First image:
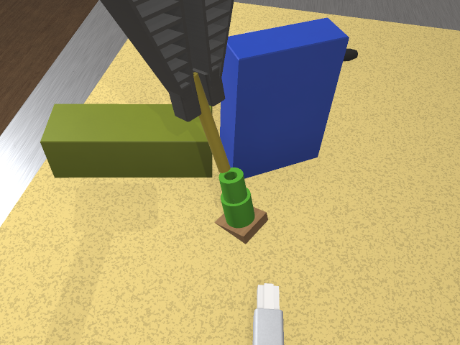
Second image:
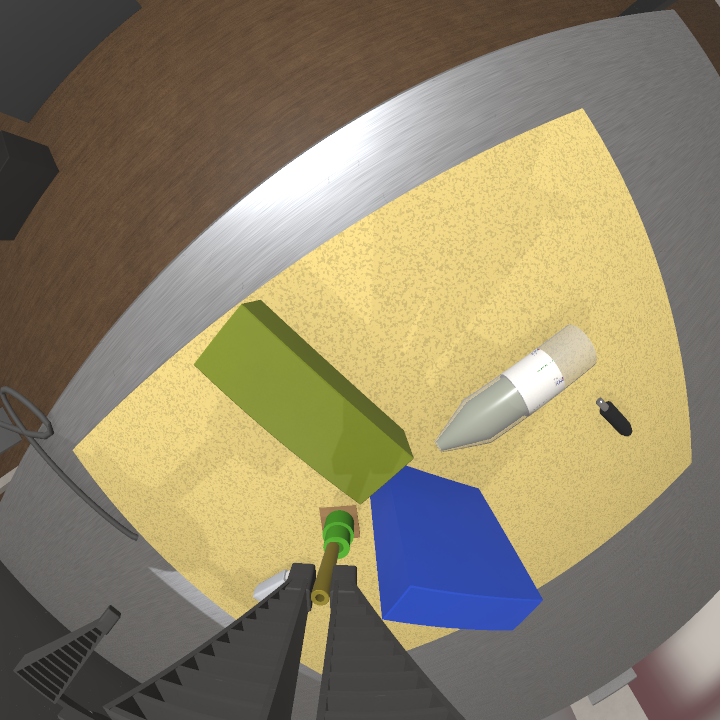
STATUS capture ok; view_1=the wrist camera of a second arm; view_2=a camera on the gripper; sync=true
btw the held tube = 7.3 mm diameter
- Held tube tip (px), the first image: (224, 169)
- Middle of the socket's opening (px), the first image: (230, 175)
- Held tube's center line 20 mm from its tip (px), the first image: (214, 140)
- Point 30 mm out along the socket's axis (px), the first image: (221, 133)
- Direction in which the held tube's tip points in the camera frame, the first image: [0.28, 0.81, 0.52]
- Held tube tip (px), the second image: (332, 547)
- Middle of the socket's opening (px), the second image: (336, 548)
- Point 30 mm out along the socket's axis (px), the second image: (332, 576)
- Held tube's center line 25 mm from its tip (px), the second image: (328, 564)
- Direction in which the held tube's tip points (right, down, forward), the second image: [0.01, 0.19, 0.98]
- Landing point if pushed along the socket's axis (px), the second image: (333, 544)
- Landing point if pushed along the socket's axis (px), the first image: (225, 175)
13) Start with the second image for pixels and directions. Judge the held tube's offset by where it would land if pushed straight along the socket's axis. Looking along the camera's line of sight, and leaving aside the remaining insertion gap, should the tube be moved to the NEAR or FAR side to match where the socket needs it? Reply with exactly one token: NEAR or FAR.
FAR
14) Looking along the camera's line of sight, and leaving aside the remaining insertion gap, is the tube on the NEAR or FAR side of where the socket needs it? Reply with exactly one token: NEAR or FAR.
NEAR
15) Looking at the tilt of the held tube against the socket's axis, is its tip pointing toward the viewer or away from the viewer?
Away
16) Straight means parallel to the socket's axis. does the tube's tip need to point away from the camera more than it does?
no
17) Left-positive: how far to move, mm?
-2.0 mm
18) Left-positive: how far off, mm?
2.0 mm
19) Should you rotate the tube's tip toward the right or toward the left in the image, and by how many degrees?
Toward the left, 1.9°
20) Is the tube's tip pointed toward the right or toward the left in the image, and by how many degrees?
Toward the right, 1.9°
